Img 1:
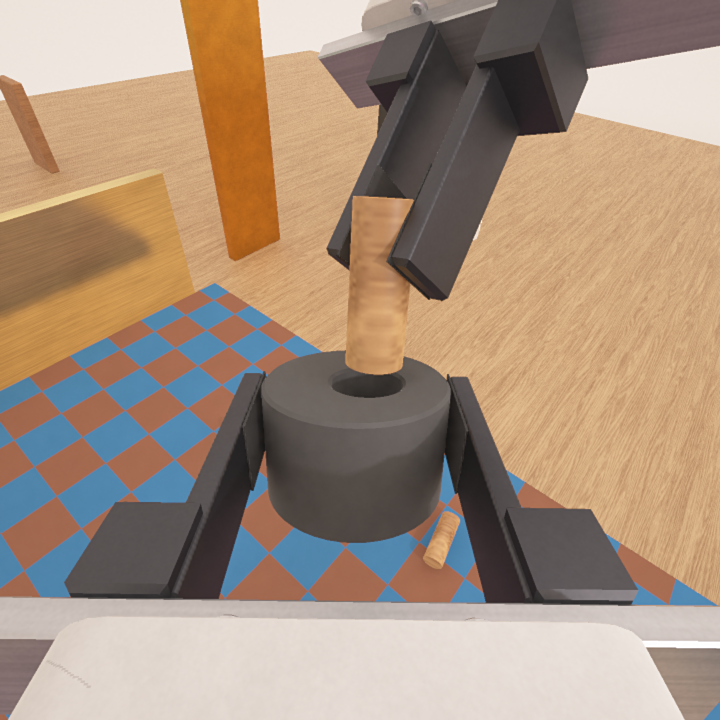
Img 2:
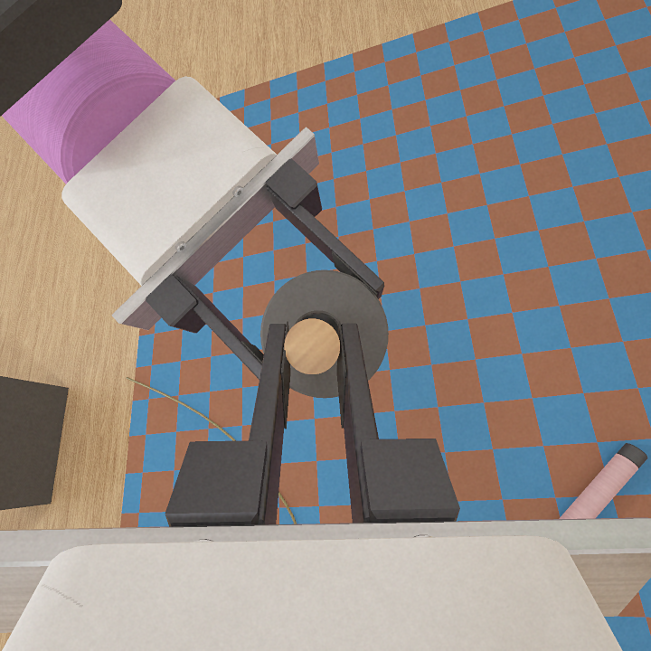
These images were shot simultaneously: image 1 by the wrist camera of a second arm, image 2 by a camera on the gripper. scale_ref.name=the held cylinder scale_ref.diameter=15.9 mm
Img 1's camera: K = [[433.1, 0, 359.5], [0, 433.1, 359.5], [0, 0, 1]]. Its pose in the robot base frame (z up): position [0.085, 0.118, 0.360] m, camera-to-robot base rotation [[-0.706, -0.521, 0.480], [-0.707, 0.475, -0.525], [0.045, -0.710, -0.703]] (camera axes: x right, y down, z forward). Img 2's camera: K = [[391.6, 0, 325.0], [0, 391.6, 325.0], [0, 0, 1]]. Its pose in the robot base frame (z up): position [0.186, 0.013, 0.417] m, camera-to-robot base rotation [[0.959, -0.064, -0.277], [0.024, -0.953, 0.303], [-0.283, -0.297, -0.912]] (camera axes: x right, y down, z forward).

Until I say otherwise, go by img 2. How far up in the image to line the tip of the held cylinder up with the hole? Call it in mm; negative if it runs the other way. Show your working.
Leading end at (316, 342), hole at (318, 337)
Gap along the axis ≈ 5.0 mm
Pushed straight in, it lands at (316, 342)
Its miss has a component of 5.1 px down in the image
Scale that way ≈ 2.46 px/mm
Offset = 5.1 / 2.46 = 2.1 mm
Answer: 2.1
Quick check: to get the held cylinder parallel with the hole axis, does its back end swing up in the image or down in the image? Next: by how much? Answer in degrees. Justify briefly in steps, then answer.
Leading end at (316, 342)
30 mm back along its center line: (313, 345)
If it were straight, that would be at (317, 344)
The difference has a component of 1.0 px down in the image
At about 3.16 px/mm, that's 1.0 / 3.16 = 0.3 mm
Its back end leans asin(0.3 / 30) = 1° that way, so its leading end points up in the image
Answer: 1° up
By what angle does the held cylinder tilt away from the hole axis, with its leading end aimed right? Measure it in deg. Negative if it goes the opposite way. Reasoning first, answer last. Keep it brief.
Leading end at (316, 342)
30 mm back along its center line: (313, 345)
If it were straight, that would be at (317, 344)
The difference has a component of 3.7 px left
At about 3.16 px/mm, that's 3.7 / 3.16 = 1.2 mm
Its back end leans asin(1.2 / 30) = 2° that way, so its leading end points right
Answer: 2
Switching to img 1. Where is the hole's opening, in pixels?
(366, 381)
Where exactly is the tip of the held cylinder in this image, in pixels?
(373, 362)
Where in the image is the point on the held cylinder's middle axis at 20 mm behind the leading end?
(379, 291)
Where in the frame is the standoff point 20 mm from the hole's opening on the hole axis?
(368, 311)
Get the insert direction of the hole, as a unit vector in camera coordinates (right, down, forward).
[-0.02, 0.94, 0.35]
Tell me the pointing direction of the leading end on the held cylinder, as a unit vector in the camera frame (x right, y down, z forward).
[-0.05, 0.93, 0.37]
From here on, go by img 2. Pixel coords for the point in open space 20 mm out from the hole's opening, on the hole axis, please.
(318, 337)
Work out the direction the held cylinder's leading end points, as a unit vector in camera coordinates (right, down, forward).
[0.01, 0.02, 1.00]
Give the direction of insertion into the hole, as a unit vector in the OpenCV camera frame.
[-0.03, 0.03, 1.00]
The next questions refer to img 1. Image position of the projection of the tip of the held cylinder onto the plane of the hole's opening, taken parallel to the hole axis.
(373, 379)
